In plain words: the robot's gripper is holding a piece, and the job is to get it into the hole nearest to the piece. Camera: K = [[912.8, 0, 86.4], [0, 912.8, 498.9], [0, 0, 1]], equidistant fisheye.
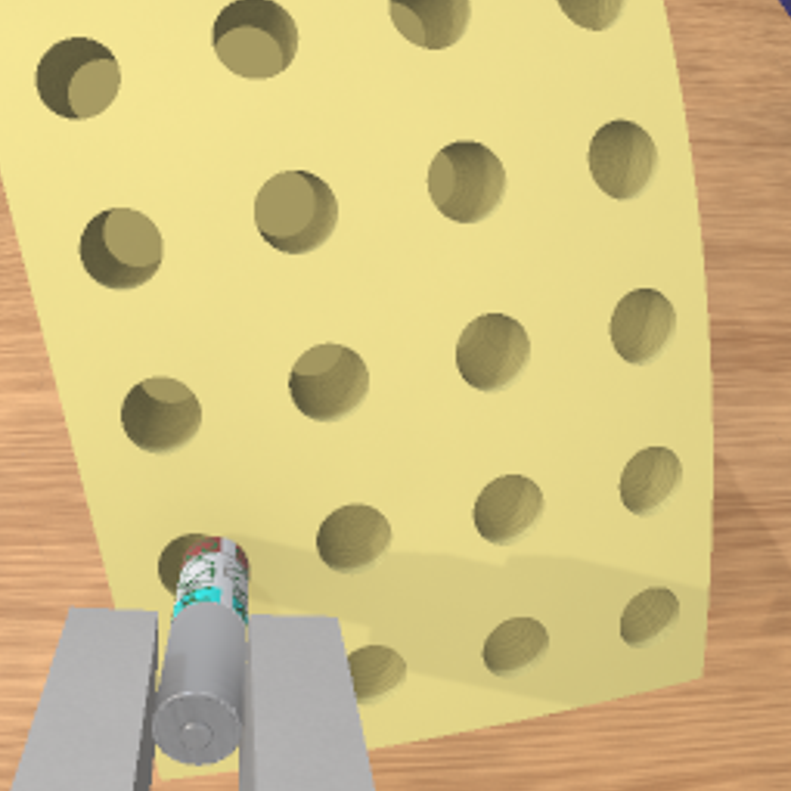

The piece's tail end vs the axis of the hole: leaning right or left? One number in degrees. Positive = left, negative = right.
2.4
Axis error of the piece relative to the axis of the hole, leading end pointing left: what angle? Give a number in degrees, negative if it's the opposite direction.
-2.4
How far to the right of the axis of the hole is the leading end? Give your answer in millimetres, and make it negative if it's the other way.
3
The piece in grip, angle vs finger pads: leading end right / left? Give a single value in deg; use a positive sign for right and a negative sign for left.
2.4
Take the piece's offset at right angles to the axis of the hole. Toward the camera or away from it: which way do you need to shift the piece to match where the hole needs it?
Away
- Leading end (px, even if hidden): (215, 566)
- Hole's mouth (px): (195, 568)
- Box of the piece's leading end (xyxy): [183, 537, 247, 595]
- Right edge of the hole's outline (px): (233, 569)
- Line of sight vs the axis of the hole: 25.5°
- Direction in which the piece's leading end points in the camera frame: [0.18, -0.36, 0.92]
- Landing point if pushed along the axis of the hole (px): (215, 560)
